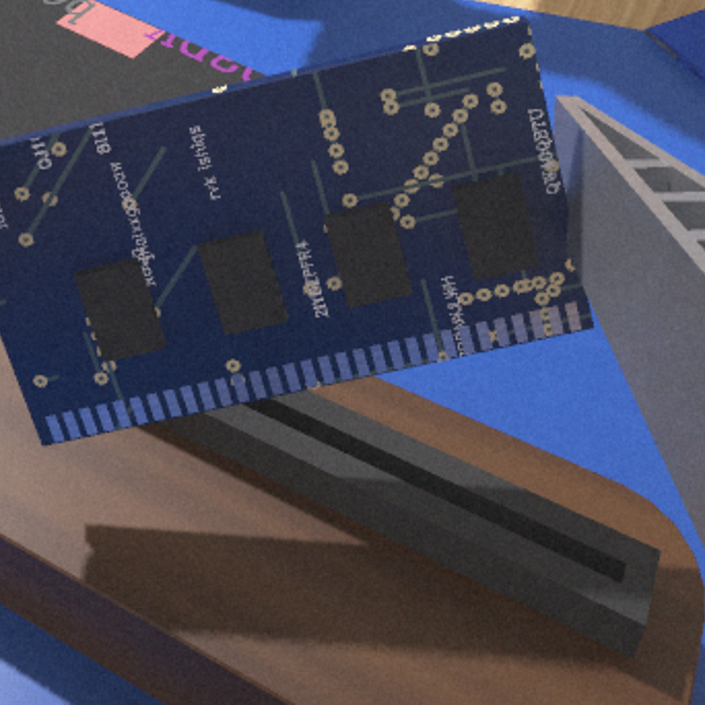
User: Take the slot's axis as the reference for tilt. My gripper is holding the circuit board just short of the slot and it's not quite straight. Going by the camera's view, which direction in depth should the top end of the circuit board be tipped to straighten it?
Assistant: Toward the camera
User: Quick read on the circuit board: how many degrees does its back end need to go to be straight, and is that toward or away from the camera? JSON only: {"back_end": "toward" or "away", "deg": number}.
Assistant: {"back_end": "toward", "deg": 15}
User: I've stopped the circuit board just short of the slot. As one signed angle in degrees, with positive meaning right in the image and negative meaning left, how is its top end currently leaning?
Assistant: -16°
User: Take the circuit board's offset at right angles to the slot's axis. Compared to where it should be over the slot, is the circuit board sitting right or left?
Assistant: left
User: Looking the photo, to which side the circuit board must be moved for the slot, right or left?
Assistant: Right
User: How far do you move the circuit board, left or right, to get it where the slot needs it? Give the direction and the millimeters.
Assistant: 4 mm right
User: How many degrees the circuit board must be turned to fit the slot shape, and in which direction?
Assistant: 29° clockwise
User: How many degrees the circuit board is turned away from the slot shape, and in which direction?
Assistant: 29° counterclockwise
